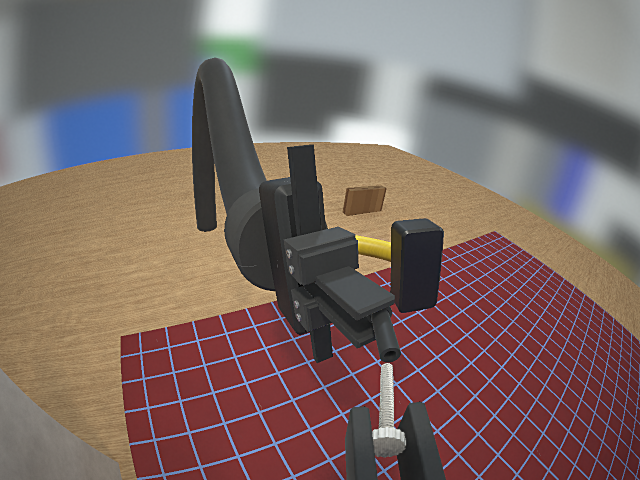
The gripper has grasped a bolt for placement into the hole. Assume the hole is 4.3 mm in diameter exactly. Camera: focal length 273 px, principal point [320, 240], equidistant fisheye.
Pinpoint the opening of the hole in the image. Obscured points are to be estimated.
[390, 355]

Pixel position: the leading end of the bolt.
[386, 367]

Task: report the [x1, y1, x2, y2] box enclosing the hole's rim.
[384, 350, 396, 359]

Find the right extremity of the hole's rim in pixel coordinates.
[396, 353]

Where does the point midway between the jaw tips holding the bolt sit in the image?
[381, 420]

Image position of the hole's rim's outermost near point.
[389, 351]

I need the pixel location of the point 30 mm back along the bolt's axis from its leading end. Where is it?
[385, 442]

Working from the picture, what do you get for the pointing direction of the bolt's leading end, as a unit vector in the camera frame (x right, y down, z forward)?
[0.20, -0.23, 0.95]

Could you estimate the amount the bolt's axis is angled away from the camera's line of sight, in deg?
39.8°

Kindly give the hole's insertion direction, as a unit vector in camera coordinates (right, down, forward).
[0.01, -0.38, 0.92]

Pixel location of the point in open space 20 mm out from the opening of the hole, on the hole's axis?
[402, 404]

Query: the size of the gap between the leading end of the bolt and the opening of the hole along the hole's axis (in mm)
3 mm

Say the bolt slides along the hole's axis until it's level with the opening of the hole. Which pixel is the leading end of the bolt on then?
[385, 360]

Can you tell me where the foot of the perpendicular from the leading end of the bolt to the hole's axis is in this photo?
[392, 362]

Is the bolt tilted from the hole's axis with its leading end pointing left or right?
right

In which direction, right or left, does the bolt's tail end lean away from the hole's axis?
left

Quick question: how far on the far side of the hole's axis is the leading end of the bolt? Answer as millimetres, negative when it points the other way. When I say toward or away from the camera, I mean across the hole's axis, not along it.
2

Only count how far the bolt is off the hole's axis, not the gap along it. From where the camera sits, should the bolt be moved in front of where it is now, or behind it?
in front

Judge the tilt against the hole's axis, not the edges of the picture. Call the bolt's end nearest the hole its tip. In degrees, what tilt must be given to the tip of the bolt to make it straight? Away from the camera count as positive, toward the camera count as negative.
-11.7°

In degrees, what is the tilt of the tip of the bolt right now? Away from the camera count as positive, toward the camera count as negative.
+11.7°

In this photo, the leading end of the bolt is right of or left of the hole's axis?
left

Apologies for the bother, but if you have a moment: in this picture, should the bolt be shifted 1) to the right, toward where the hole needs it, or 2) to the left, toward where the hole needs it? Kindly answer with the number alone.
1
